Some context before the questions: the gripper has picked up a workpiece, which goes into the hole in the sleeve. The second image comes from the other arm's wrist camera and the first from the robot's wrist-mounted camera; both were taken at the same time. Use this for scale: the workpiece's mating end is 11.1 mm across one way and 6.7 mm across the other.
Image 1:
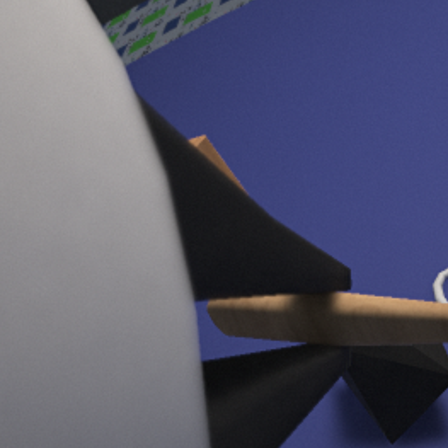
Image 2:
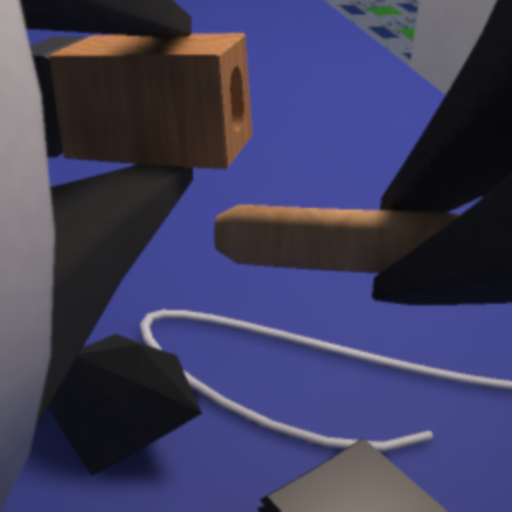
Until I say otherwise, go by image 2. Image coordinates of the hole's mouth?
(237, 98)

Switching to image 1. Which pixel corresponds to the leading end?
(216, 312)

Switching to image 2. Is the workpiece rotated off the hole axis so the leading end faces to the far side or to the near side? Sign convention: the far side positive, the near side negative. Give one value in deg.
0.0

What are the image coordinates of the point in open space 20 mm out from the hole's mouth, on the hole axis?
(338, 99)

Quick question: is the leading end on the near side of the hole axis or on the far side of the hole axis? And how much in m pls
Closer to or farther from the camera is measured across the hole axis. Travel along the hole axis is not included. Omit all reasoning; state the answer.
0.0082 m to the near side

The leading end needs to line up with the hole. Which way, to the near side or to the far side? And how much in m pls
0.0082 m to the far side

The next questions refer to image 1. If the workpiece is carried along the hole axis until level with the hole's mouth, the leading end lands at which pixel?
(216, 312)

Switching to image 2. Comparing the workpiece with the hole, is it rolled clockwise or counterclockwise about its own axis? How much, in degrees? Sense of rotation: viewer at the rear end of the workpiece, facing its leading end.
12.6° clockwise

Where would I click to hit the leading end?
(217, 232)

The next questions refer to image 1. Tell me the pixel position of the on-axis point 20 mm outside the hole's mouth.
(264, 187)

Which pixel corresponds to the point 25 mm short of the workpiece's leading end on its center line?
(286, 316)

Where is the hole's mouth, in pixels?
(210, 196)

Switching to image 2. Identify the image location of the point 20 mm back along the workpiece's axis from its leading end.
(326, 239)

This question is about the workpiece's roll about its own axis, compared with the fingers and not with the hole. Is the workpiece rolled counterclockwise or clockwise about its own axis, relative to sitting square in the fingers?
counterclockwise

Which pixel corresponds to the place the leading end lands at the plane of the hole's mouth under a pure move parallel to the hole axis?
(217, 232)

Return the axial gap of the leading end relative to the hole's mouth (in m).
0.0001
